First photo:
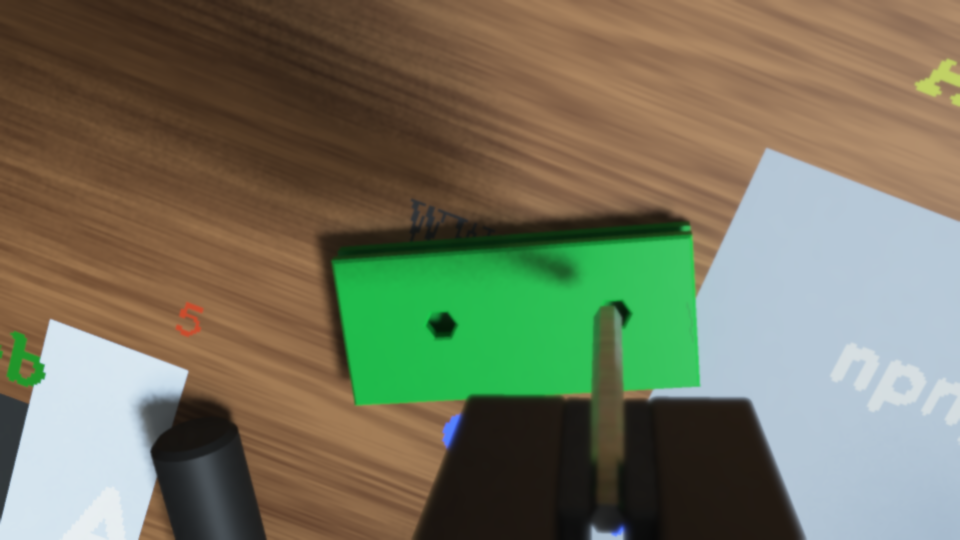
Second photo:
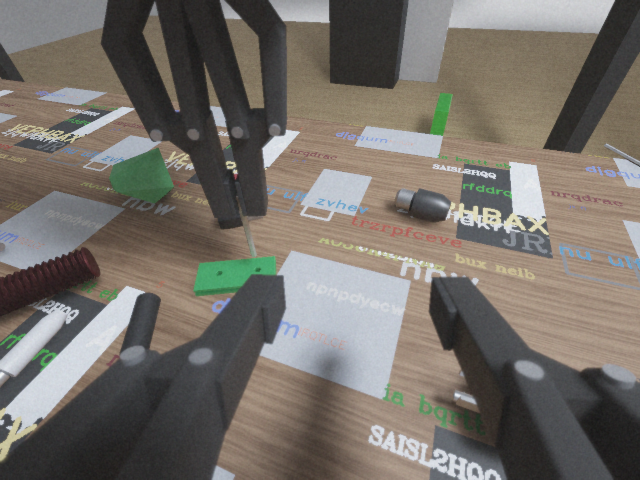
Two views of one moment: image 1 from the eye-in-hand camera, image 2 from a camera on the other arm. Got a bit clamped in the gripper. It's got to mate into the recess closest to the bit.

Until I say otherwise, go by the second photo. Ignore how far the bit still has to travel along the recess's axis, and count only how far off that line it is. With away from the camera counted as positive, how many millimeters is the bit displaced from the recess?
3.4 mm
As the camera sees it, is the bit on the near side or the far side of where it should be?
the far side
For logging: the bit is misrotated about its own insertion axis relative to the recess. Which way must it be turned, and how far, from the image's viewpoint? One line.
counterclockwise 4 degrees
